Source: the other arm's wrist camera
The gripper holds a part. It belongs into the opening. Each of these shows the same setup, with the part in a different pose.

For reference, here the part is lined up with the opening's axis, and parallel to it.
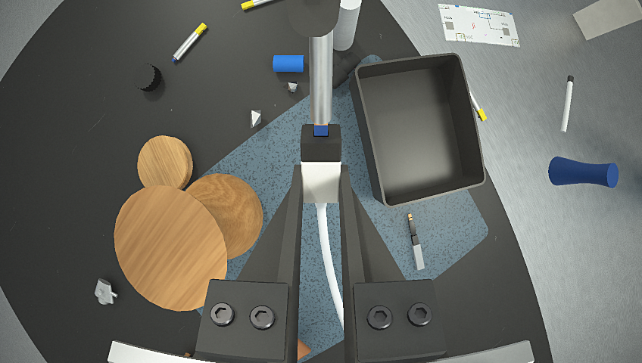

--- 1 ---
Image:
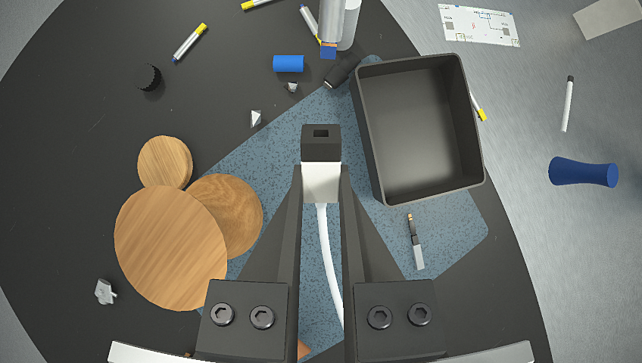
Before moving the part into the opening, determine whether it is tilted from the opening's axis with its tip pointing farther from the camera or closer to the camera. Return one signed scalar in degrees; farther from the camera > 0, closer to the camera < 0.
4.4

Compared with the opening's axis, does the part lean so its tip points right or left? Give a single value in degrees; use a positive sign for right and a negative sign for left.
-4.4

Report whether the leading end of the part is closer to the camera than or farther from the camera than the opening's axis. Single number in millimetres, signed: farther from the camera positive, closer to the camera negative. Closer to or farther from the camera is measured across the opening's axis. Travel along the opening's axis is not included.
-1

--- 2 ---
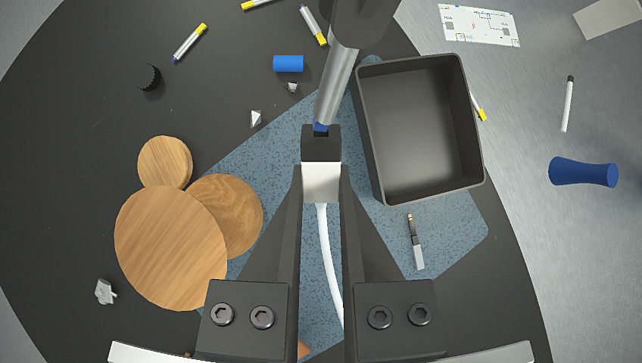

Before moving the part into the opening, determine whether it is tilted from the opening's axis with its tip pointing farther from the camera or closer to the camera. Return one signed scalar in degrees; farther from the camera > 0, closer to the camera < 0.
13.0

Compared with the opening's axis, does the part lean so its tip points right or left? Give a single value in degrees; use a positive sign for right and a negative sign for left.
-13.6

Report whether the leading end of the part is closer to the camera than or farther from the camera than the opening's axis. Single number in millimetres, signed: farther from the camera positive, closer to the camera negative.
-1

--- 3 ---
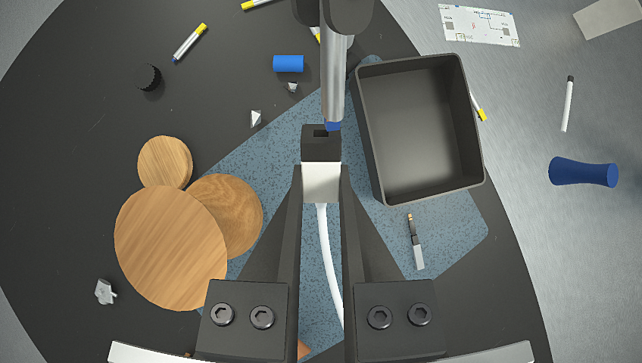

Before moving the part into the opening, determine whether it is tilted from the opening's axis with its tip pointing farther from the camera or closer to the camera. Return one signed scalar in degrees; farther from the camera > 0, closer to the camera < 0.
8.4

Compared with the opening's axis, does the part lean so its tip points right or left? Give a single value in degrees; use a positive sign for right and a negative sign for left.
0.3

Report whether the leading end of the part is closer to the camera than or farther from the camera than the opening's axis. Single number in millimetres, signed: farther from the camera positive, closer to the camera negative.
0

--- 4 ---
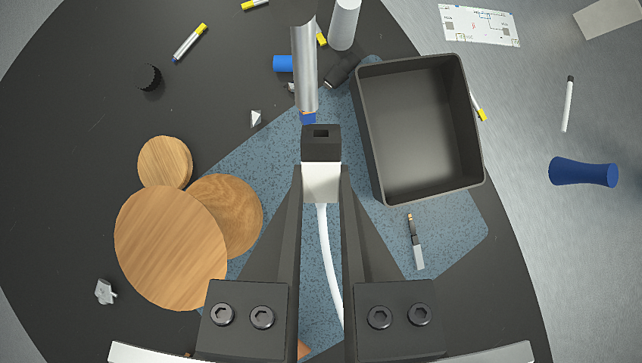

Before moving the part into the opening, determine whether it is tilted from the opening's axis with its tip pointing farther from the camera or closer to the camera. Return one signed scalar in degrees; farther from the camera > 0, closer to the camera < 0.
-0.3

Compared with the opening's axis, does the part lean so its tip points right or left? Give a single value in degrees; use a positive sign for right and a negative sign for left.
1.6

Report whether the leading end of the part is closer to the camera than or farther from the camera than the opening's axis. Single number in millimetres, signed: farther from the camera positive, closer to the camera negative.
3

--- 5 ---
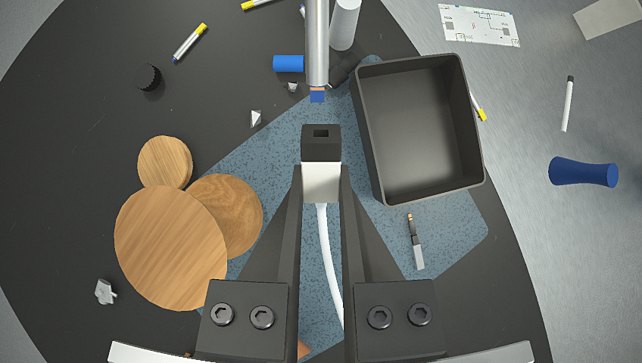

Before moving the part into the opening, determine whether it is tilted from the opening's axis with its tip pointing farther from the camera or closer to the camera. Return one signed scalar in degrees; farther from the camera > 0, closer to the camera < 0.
-5.6

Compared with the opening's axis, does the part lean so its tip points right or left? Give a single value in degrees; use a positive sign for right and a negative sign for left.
0.1

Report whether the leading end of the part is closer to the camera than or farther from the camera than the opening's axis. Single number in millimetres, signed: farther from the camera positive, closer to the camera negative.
0
